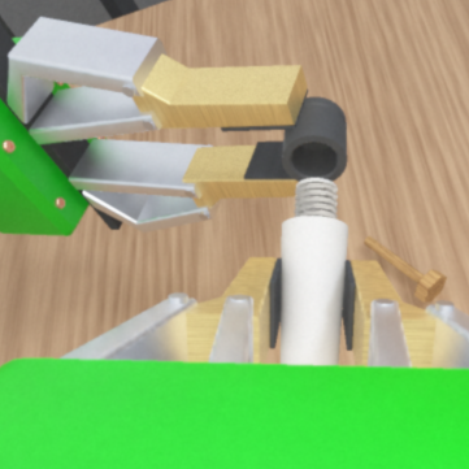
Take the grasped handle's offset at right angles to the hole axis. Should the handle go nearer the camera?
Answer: Yes
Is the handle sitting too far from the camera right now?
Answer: Yes
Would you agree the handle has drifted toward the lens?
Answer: No
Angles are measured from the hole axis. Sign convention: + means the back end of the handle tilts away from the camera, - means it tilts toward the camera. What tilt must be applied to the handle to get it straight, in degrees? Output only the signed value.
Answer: -21
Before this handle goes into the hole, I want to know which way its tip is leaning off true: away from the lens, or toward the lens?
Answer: Toward the lens
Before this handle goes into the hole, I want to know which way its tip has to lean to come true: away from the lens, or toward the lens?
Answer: Away from the lens
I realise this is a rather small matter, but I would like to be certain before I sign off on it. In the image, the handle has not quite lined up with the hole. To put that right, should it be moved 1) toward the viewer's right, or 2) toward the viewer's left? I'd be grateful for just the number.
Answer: 2
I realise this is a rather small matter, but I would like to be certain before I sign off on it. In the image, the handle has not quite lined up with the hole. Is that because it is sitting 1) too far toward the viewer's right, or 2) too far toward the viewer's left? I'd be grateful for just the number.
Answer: 1
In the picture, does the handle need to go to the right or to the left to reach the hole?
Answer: It needs to go to the left.
